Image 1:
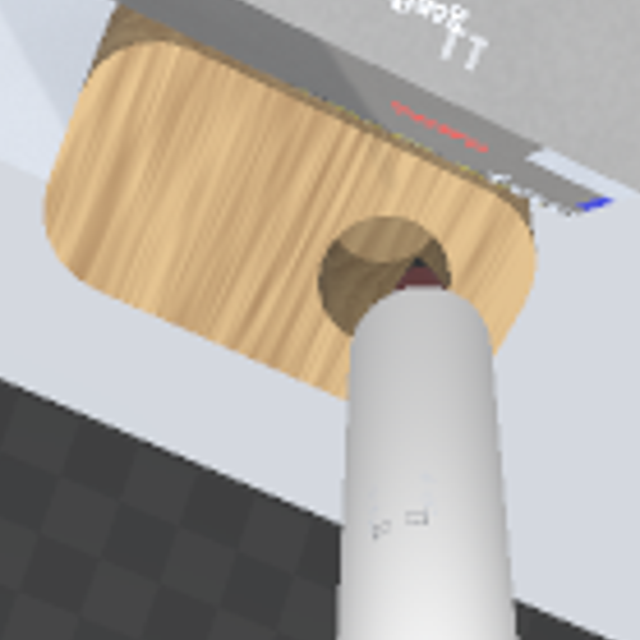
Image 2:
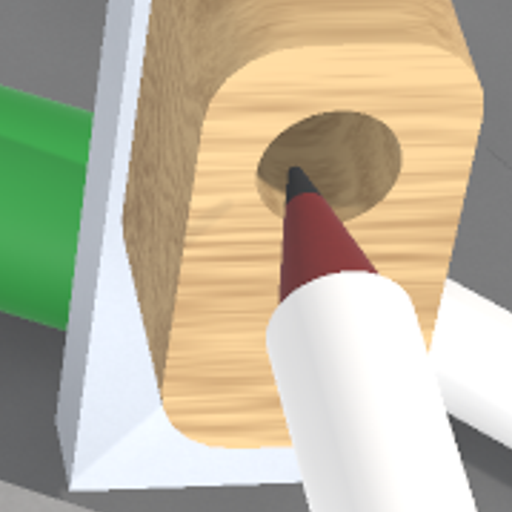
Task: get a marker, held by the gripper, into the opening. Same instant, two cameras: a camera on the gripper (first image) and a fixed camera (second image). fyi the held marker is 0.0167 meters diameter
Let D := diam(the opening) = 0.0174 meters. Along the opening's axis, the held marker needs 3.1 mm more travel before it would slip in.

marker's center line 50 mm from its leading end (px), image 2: [382, 475]
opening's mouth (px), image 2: [329, 169]
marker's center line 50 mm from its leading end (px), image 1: [422, 448]
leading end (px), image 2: [294, 171]
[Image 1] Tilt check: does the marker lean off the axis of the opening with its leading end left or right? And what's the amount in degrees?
0°
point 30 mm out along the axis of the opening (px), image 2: [381, 344]
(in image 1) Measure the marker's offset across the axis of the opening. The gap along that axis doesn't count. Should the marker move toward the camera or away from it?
away
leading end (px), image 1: [418, 264]
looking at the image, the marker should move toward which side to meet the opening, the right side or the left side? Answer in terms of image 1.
the left side
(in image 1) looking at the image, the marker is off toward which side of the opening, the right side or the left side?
the right side
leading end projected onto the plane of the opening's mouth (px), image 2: [289, 154]
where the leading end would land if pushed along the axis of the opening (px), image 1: [418, 254]
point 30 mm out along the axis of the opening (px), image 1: [382, 383]
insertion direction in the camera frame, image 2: [-0.12, -0.73, 0.67]
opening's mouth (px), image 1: [384, 281]
